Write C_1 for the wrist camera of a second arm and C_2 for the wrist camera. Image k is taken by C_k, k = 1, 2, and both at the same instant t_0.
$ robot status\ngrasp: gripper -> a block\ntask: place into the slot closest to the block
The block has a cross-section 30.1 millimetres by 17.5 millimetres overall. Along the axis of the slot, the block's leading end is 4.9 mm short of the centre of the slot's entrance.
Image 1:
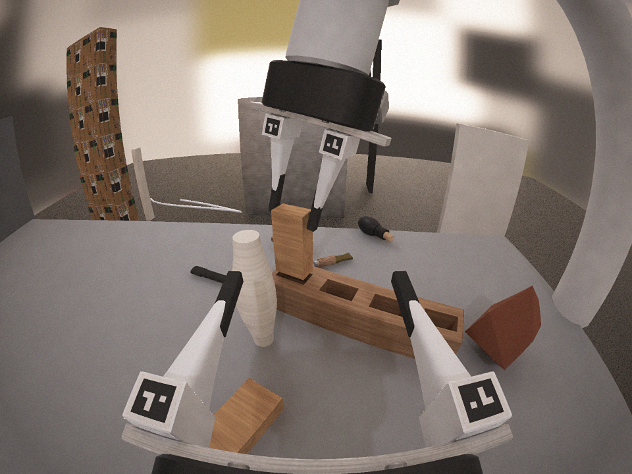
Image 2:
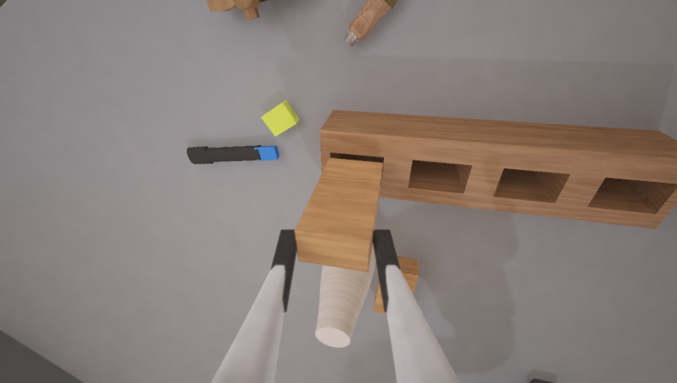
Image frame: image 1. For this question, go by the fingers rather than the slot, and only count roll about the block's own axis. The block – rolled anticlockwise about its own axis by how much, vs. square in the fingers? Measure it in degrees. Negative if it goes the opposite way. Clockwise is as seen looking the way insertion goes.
0
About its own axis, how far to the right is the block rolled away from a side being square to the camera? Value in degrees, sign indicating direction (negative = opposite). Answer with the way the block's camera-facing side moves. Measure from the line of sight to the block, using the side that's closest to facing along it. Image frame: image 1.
-33
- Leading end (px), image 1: [294, 270]
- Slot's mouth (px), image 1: [294, 274]
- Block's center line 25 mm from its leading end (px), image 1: [293, 248]
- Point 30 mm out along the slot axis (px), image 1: [293, 248]
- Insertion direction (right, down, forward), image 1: [-0.01, 0.87, 0.49]
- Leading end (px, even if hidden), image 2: [355, 173]
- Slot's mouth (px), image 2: [356, 168]
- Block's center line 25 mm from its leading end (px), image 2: [347, 198]
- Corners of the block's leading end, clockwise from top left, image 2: [330, 158], [382, 163], [379, 187], [330, 182]
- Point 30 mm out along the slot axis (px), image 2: [347, 198]
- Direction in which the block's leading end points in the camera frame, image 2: [0.21, -0.56, 0.81]
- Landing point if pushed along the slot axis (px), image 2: [356, 169]
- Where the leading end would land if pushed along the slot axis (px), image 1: [294, 274]
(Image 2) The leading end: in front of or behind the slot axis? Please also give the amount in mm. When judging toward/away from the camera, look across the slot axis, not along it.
0.0 mm
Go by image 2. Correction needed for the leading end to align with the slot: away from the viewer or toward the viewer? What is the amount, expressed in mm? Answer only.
0.0 mm
